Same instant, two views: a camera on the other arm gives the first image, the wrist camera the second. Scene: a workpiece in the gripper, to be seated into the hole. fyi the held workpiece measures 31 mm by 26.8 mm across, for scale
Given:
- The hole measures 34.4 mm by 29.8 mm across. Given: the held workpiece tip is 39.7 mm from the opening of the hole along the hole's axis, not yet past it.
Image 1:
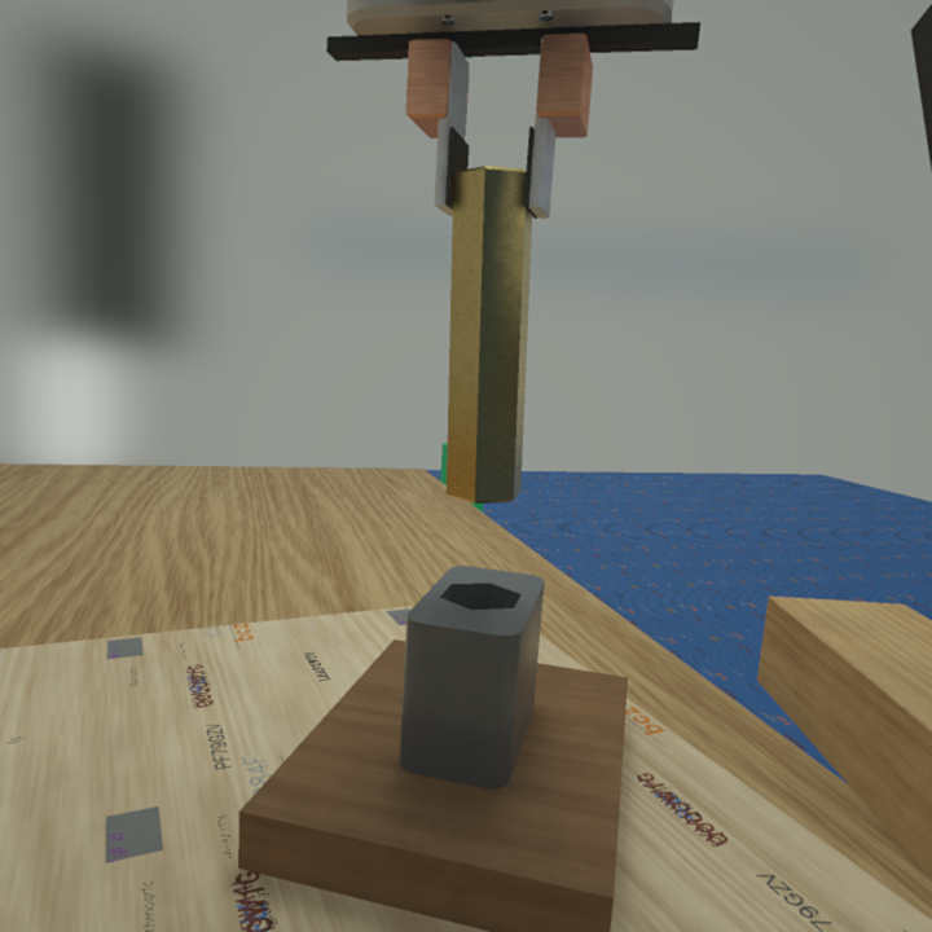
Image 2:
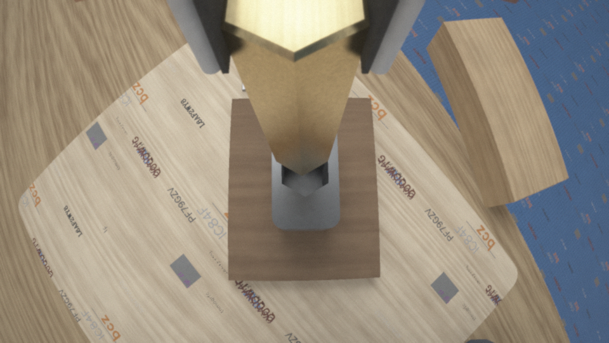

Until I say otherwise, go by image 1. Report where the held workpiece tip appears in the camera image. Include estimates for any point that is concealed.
(483, 496)
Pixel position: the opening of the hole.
(481, 595)
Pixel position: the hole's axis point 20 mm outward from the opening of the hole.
(484, 547)
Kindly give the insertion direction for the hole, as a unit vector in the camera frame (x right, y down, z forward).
[-0.06, 0.98, 0.16]
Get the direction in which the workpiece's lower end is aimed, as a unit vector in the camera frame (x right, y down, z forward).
[-0.03, 0.98, 0.18]
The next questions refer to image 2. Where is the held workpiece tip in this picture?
(302, 147)
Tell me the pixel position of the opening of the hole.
(304, 169)
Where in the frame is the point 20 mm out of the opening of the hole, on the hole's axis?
(305, 162)
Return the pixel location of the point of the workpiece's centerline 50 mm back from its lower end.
(300, 114)
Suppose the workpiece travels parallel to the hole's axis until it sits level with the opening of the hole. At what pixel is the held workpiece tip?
(300, 163)
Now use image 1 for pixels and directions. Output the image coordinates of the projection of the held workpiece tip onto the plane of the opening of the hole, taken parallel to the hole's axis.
(477, 591)
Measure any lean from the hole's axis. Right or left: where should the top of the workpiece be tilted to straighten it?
right
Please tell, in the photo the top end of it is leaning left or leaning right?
left
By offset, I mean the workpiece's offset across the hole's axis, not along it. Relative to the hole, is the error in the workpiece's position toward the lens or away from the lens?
Away from the lens
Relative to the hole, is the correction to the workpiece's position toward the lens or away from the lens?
Toward the lens
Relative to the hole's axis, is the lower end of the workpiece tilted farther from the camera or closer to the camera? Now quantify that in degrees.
Farther, 1 degree
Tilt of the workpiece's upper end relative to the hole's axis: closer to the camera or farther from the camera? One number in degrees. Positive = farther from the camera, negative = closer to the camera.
-1
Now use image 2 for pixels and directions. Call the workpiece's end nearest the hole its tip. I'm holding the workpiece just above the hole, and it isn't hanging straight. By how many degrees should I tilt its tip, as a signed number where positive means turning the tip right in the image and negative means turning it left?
-2°
